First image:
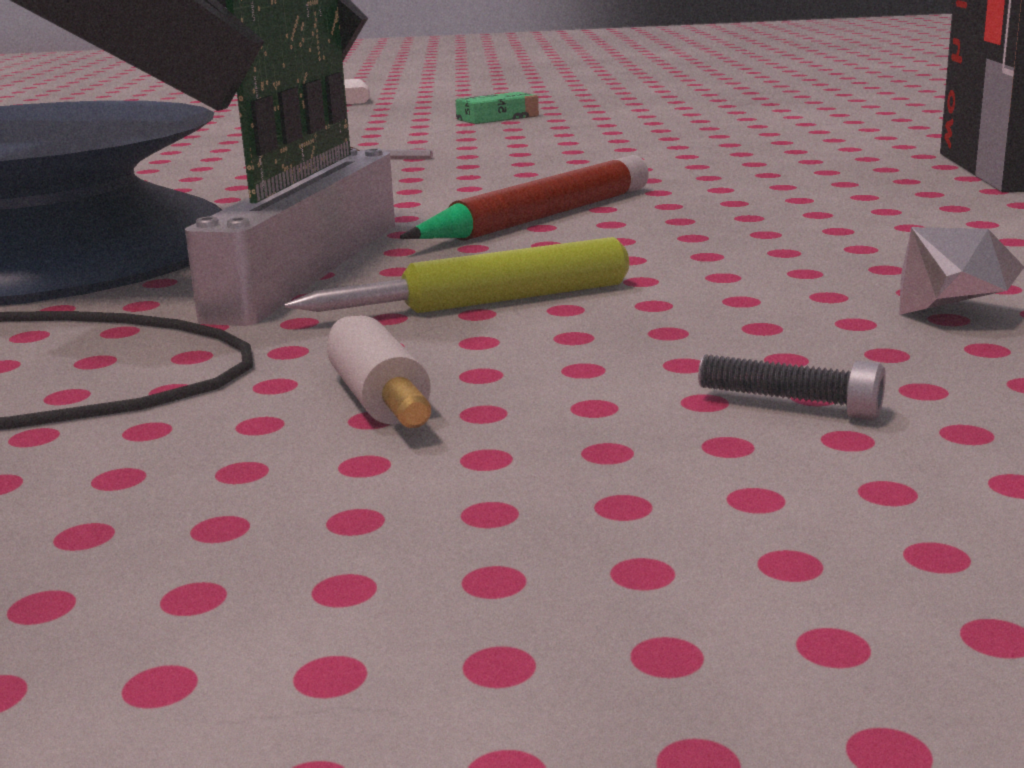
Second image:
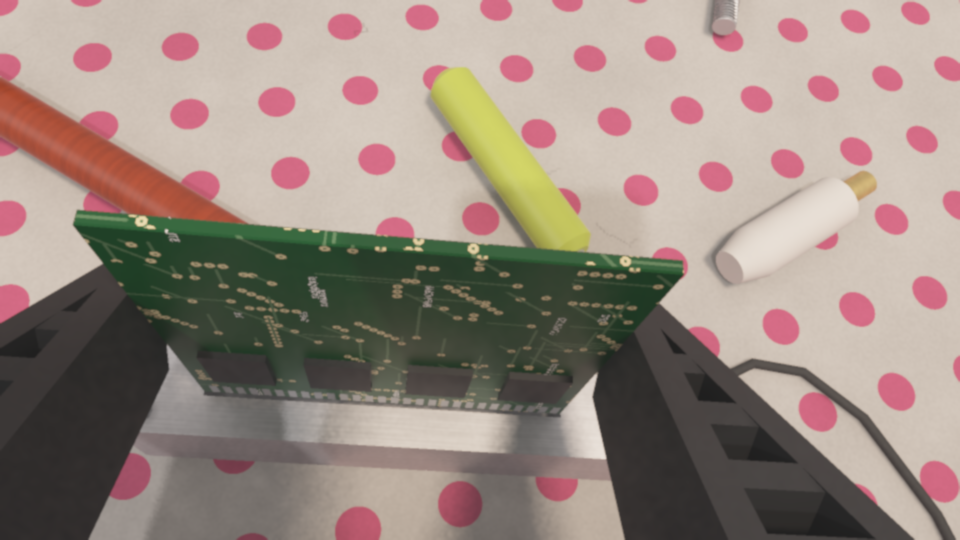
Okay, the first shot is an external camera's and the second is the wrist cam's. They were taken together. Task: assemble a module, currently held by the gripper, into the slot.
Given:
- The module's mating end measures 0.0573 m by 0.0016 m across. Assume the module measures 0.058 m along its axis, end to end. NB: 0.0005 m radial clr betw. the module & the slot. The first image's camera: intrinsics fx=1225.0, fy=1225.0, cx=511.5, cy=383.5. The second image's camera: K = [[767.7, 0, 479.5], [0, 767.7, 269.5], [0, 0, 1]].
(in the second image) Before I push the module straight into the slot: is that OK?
Yes. It's lined up and straight, so guide it straight in.
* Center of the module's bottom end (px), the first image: (304, 177)
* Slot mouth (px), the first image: (306, 184)
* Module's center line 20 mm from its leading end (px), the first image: (296, 92)
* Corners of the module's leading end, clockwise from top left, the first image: (251, 202), (344, 155), (349, 155), (258, 202)
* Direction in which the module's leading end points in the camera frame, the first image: [0.04, 0.93, 0.35]
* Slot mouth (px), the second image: (386, 399)
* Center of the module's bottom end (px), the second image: (386, 398)
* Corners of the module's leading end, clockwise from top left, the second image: (211, 382), (554, 404), (554, 413), (210, 392)
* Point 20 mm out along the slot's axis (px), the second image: (386, 362)
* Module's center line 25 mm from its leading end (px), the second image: (387, 350)
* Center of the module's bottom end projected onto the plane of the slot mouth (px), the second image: (386, 400)
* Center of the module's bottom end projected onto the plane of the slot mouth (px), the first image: (305, 184)

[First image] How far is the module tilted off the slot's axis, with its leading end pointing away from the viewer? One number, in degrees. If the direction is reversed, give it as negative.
0
